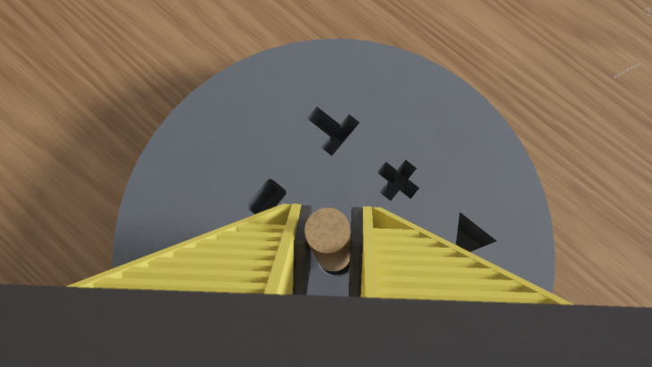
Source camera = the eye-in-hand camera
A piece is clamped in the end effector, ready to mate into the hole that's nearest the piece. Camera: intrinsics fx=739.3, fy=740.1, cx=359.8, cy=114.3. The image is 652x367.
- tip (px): [333, 253]
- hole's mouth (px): [336, 256]
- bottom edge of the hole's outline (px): [336, 275]
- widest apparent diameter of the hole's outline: 36 px
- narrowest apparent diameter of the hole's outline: 36 px
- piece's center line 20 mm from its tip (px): [330, 241]
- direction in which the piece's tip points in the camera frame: [-0.01, 0.28, 0.96]
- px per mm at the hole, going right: 4.8
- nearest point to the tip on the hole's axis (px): [336, 254]
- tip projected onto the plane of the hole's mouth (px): [333, 255]
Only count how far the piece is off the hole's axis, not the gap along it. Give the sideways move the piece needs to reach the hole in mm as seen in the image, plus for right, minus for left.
+0.6 mm
